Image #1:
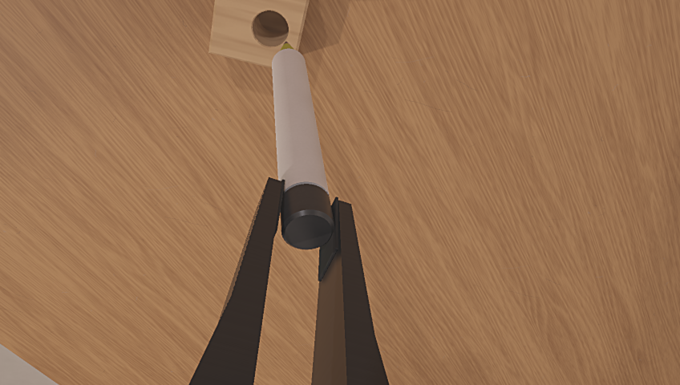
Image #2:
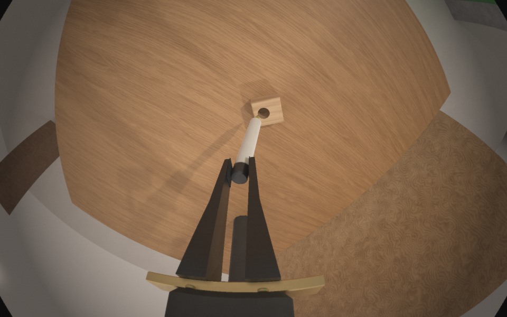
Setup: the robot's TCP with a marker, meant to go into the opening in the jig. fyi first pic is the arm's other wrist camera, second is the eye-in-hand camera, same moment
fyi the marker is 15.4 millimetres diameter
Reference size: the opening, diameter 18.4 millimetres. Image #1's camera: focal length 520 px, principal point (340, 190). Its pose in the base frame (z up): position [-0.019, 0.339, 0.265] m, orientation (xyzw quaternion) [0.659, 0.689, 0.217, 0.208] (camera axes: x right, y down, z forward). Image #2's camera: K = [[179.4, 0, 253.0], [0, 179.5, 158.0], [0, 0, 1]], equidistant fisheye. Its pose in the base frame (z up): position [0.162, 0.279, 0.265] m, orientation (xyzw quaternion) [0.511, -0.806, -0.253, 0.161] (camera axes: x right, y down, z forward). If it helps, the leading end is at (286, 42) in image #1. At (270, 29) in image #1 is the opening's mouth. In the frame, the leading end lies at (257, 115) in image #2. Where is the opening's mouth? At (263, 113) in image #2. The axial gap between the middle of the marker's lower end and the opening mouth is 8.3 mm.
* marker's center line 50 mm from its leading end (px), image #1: (291, 88)
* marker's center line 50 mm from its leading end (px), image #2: (253, 130)
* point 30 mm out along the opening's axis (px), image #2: (264, 121)
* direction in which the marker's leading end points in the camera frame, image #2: [0.14, -0.58, 0.80]
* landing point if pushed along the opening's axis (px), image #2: (257, 113)
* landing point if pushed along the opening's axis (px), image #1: (287, 37)
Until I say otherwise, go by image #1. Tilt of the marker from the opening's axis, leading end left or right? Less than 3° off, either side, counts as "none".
left
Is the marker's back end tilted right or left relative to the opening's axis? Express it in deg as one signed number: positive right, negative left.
8
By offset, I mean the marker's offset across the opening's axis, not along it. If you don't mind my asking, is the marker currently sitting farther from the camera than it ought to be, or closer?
farther
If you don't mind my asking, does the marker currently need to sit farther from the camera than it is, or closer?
closer
